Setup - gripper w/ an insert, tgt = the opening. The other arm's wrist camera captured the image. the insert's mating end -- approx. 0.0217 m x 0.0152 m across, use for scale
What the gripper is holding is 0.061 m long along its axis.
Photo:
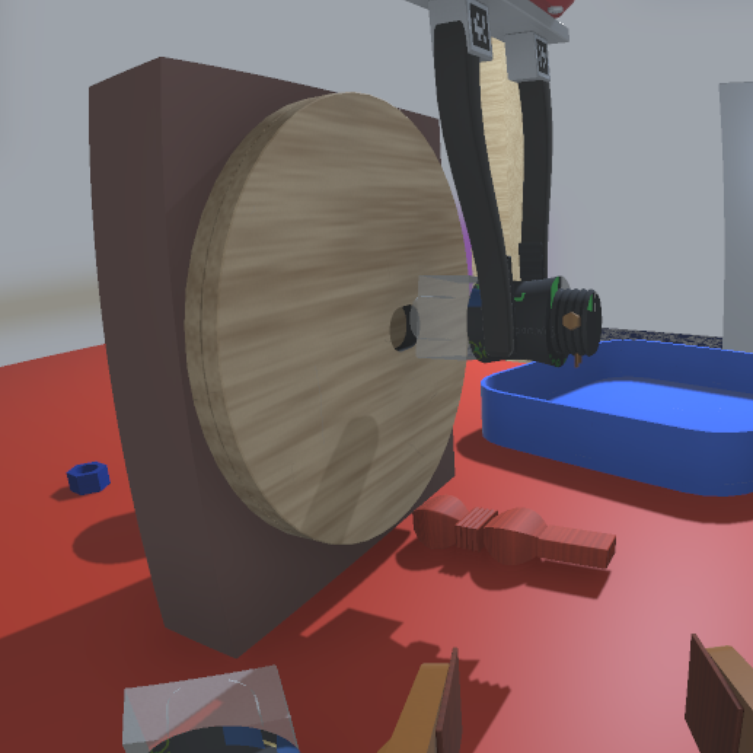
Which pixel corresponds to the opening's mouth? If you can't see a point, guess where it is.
[405, 327]

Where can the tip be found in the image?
[423, 317]

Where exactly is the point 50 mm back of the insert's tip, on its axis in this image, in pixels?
[562, 321]

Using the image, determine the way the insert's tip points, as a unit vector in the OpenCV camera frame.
[-0.91, -0.05, 0.42]

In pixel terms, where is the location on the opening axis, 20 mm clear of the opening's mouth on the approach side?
[457, 329]

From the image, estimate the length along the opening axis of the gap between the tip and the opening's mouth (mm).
5 mm

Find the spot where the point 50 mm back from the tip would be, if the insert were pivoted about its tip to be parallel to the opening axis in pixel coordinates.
[562, 321]

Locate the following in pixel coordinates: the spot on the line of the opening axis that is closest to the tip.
[417, 328]

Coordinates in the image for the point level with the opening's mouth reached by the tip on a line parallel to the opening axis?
[411, 317]

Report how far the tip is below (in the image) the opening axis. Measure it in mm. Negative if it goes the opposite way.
-4

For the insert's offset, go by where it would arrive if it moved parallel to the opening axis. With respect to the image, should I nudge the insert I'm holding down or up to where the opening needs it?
down

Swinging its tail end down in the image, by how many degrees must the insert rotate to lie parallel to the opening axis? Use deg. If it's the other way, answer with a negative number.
0

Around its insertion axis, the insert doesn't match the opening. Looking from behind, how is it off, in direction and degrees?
Clockwise by 10°

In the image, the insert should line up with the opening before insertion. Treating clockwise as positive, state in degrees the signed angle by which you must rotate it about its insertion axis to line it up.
-10°

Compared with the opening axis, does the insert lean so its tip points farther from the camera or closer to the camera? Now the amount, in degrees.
0°

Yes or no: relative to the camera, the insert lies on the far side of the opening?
Yes

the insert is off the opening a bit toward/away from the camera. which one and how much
away, 4 mm

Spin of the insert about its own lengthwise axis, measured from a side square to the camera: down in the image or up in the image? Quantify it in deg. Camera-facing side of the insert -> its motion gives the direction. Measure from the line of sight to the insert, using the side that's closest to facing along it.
Up, 1°

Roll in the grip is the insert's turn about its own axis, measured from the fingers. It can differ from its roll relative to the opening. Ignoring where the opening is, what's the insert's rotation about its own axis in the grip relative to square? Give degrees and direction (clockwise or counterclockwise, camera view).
15° clockwise
